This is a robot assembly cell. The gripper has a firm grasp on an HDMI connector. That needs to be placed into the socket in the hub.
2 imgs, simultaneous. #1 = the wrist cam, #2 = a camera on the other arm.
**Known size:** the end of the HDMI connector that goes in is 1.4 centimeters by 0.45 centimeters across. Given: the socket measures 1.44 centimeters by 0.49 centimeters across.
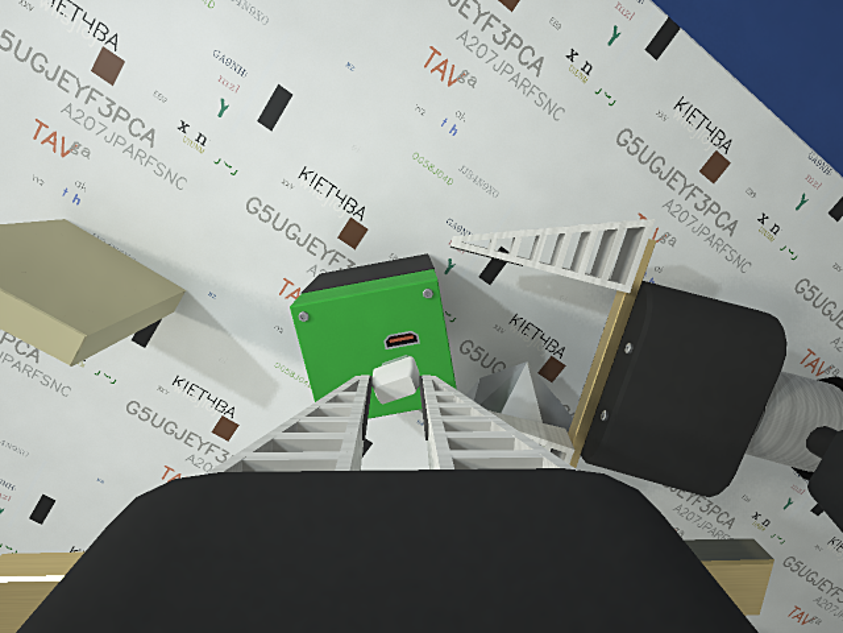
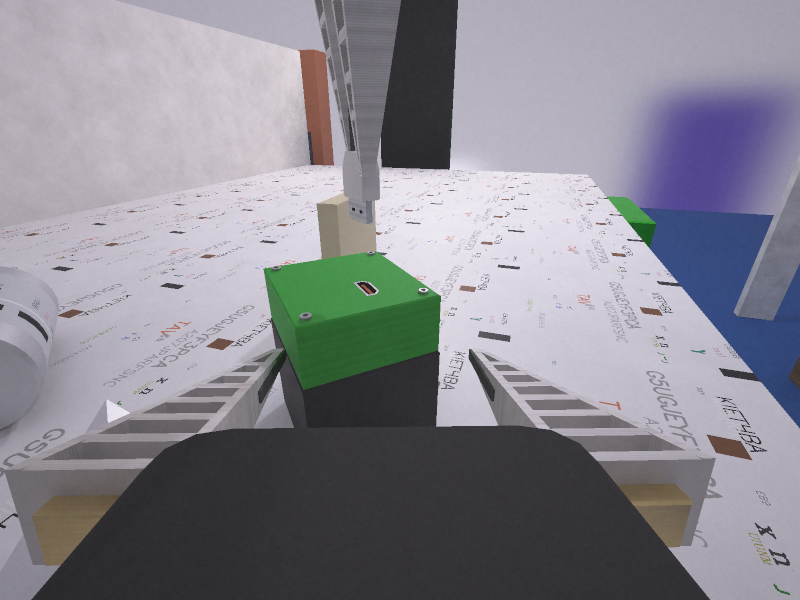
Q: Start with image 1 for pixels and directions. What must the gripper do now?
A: Roll the HDMI connector 9 deg clockwise, as seen from its rear end. Move the HDMI connector 1.9 mm right. Then push it straight in.
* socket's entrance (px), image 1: (401,339)
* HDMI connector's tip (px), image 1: (396,363)
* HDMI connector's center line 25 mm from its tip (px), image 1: (395,388)
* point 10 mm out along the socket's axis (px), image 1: (401,346)
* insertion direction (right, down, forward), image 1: [-0.04, -0.26, 0.96]
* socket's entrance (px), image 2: (367,287)
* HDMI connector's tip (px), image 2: (362,220)
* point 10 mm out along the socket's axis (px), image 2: (366,266)
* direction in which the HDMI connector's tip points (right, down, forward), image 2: [0.00, 0.91, 0.42]
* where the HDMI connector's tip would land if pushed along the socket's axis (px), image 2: (365,286)
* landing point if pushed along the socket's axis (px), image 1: (397,340)

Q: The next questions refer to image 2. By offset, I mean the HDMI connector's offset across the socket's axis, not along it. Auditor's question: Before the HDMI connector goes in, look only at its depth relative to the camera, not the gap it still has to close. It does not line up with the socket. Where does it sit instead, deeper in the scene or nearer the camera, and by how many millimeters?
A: Deeper in the scene, 1.8 mm

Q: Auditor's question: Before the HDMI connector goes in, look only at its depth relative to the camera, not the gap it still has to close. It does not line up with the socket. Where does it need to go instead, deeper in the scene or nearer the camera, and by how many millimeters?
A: Nearer the camera, 1.8 mm
